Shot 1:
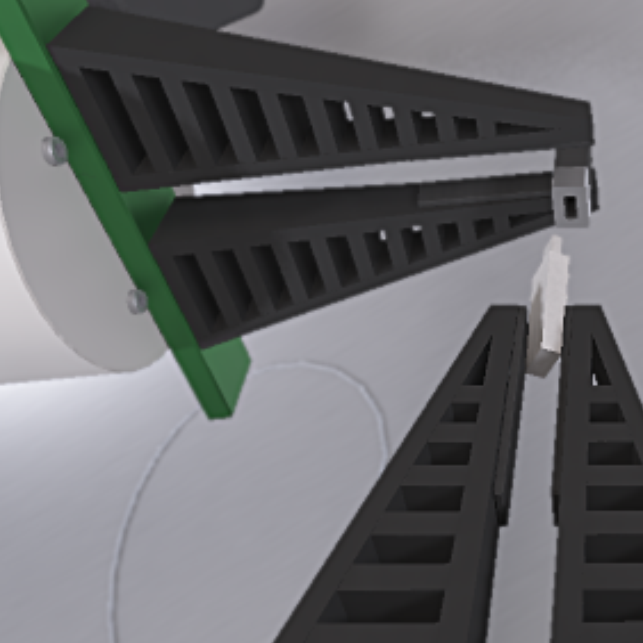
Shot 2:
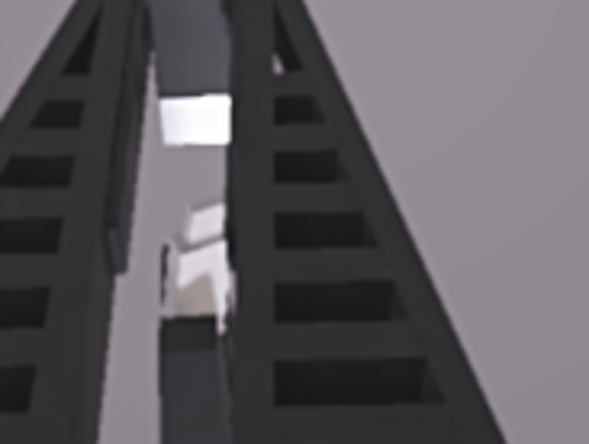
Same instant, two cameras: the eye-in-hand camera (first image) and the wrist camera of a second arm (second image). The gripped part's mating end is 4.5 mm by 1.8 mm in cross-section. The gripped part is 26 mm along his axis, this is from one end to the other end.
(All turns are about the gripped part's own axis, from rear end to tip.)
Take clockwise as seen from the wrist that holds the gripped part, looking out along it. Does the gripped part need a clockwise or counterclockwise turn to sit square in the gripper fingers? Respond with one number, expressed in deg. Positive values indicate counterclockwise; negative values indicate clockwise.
26
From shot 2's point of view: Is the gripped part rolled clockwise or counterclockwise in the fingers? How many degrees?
Counterclockwise, 26°
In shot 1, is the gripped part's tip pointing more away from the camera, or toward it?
Away
